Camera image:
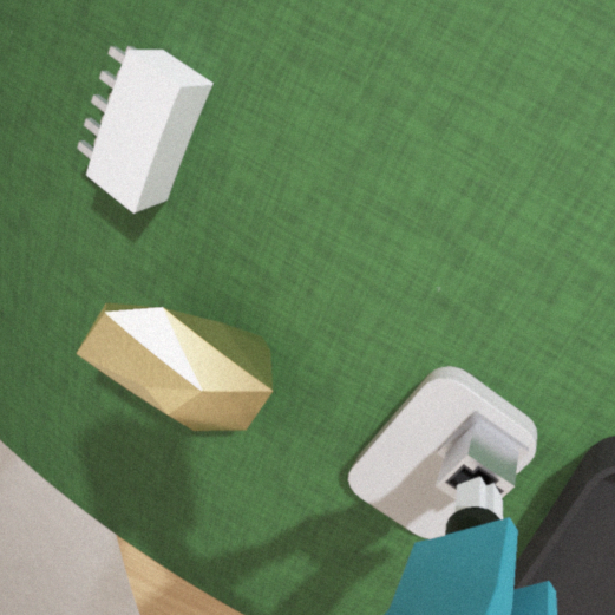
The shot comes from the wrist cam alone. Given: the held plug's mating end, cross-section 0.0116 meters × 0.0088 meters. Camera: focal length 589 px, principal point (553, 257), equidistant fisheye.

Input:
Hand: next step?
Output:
Swing the held plug's tail end 6 degrees to the left and 7 degrees away from the viewer, pivoting on its tip. Twist it 27 degrees anticlockwise, as seen from its tail end. Move the held plug 0.0017 m to the left and 0.0030 m away from the viewer. Then slide it straight in.
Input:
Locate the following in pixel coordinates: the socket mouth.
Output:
(474, 486)
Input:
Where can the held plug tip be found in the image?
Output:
(478, 496)
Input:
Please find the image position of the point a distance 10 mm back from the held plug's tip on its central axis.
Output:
(478, 519)
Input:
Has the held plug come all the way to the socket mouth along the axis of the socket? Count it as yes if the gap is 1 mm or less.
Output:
No
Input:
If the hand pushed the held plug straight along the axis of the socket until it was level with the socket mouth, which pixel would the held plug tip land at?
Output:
(482, 480)
